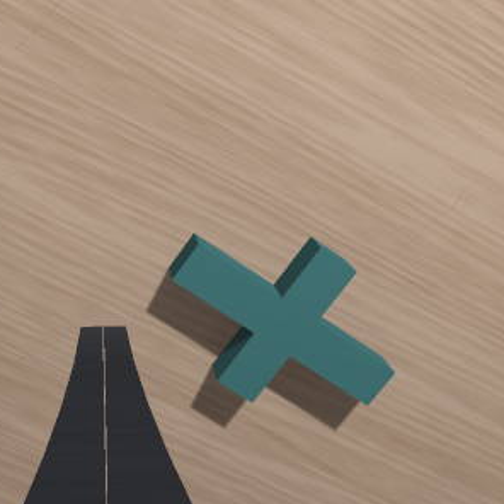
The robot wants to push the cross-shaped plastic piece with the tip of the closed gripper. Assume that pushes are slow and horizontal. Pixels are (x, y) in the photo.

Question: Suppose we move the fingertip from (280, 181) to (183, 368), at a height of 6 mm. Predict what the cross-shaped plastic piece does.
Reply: It slides, and turns counterclockwise by about 55° (seen from above).
